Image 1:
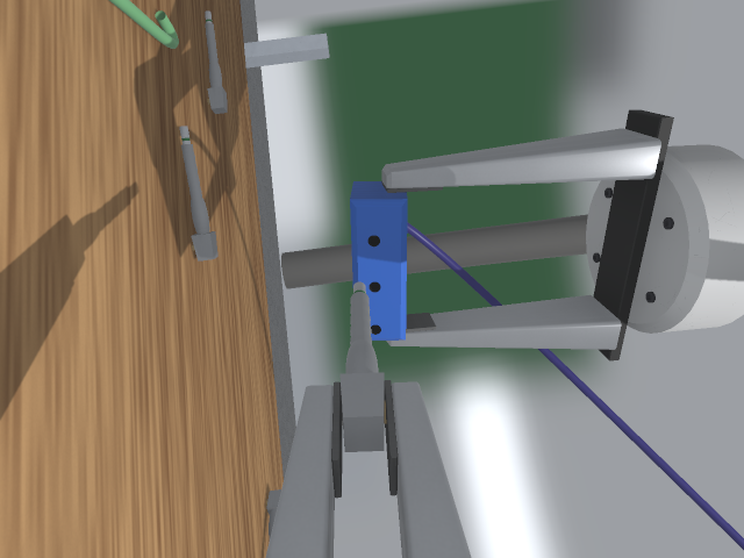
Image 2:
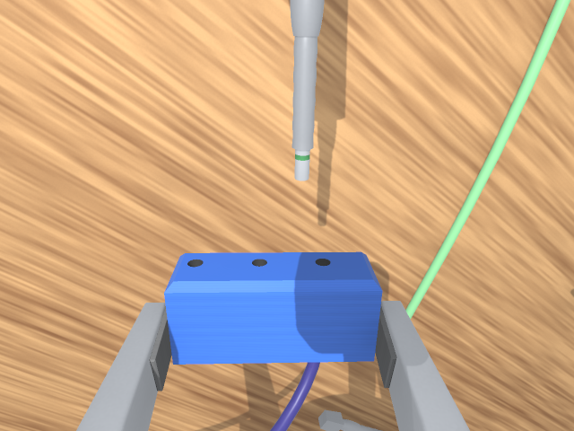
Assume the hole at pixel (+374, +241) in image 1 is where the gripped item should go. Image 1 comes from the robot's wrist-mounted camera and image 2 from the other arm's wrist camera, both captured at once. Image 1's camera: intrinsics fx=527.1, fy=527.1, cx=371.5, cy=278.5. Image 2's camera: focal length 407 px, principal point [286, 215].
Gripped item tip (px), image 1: [359, 287]
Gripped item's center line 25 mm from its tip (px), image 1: [360, 323]
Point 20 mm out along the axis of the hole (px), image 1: [373, 261]
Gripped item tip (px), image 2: [301, 178]
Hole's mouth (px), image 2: [322, 262]
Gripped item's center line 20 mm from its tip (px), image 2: [303, 111]
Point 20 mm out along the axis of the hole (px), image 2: [325, 203]
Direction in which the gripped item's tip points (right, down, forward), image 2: [-0.01, 0.90, 0.44]
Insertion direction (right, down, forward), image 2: [-0.01, 0.92, 0.39]
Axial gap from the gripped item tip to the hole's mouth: 26.2 mm
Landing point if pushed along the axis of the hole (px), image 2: [299, 255]
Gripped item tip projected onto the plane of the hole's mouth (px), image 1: [362, 257]
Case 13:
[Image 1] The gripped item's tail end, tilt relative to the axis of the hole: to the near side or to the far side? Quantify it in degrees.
0 degrees
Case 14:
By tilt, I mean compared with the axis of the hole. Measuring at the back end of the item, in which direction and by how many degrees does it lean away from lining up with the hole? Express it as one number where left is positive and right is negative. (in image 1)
-3°
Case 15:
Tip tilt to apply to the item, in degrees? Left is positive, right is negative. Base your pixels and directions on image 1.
-3°
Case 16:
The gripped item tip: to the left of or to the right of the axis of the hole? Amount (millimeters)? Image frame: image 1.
4.2 mm left
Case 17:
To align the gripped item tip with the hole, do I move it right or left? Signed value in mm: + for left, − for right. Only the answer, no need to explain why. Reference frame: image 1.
-4.2
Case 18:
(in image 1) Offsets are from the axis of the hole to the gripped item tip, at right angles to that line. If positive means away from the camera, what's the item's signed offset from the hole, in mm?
+7.5 mm
